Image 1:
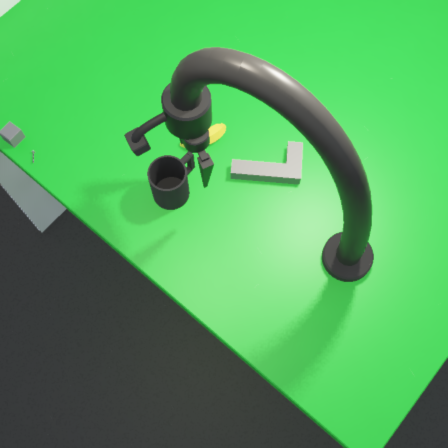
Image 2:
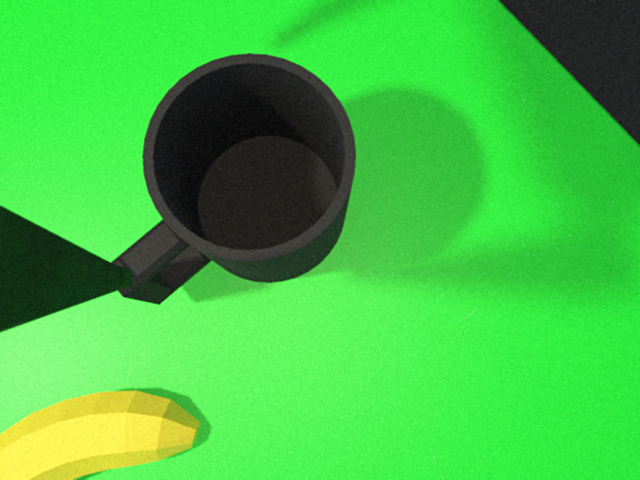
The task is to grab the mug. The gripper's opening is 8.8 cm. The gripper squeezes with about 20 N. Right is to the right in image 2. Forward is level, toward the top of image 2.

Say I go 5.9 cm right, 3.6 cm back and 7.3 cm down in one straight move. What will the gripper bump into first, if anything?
The mug
